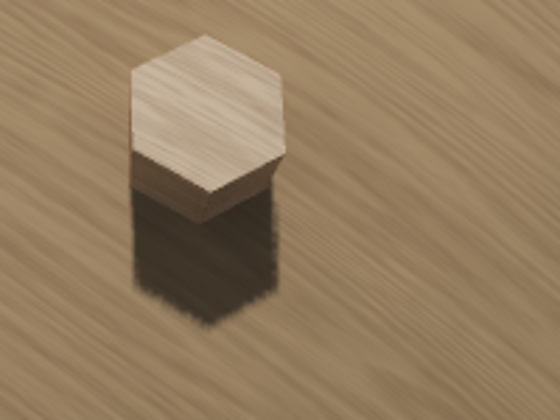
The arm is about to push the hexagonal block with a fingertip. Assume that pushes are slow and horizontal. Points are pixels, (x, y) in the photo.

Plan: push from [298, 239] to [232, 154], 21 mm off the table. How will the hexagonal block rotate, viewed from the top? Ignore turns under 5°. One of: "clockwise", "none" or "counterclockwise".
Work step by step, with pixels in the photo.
In the photo, it goes mostly up.
The center of mass is at [202, 131]. Projected to the push's height, it's at [204, 123].
The push's line passes through the center of mass.
Pushing up, through the center of mass, slides it with almost no turn.
Answer: none
